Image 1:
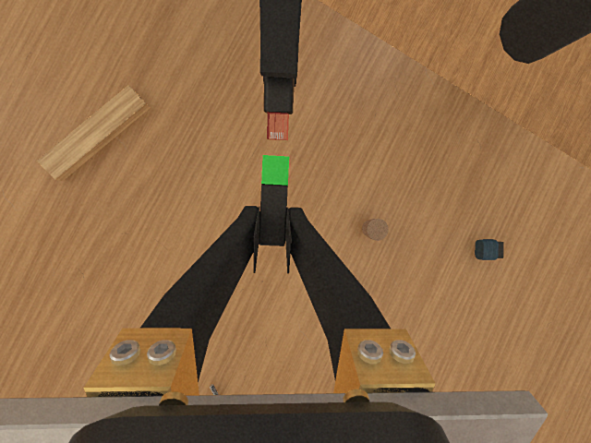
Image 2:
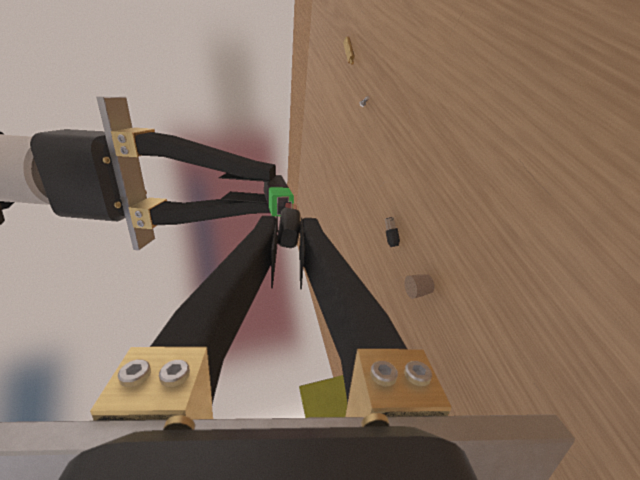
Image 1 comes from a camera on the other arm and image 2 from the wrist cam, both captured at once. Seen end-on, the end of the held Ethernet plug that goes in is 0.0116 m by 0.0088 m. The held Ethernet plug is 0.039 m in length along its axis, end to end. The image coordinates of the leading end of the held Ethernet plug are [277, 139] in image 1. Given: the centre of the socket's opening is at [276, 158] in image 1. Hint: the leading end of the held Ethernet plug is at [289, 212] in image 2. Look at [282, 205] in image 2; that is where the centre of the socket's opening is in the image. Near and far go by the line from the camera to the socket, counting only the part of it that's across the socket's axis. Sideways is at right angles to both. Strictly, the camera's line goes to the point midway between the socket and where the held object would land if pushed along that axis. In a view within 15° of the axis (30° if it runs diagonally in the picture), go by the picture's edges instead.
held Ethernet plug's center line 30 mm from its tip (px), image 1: [279, 85]
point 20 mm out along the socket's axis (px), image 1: [278, 123]
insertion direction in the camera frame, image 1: [-0.05, 1.00, 0.04]
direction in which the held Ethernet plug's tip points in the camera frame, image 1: [-0.05, 0.97, 0.23]
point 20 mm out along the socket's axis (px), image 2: [288, 217]
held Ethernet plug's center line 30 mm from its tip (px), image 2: [288, 231]
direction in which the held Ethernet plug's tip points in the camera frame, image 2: [-0.07, -0.43, 0.90]
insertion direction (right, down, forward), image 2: [-0.26, -0.44, 0.86]
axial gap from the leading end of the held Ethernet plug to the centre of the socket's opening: 11.1 mm
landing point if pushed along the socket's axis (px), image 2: [286, 205]
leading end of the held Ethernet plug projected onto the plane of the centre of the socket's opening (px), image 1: [276, 158]

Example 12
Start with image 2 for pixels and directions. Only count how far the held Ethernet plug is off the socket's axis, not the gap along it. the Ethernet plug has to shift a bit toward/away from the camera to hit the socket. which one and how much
toward, 1.2 mm

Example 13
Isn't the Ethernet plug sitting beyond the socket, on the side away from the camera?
Yes

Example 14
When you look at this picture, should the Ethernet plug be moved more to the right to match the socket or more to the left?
left

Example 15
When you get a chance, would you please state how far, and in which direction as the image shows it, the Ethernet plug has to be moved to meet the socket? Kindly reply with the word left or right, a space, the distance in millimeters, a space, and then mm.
left 2.3 mm

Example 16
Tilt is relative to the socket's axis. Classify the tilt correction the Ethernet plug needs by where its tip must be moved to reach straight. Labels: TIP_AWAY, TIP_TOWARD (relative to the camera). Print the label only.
TIP_TOWARD

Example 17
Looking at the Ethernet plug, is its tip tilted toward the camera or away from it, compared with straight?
away

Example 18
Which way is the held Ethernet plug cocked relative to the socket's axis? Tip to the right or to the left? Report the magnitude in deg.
right, 10°

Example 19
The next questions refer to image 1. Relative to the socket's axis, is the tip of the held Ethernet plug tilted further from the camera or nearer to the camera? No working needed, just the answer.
further

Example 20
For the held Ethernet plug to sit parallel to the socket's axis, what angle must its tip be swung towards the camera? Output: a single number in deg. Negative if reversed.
11

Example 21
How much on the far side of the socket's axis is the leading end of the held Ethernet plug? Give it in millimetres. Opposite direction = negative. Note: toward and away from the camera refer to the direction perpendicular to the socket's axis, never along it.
2.6
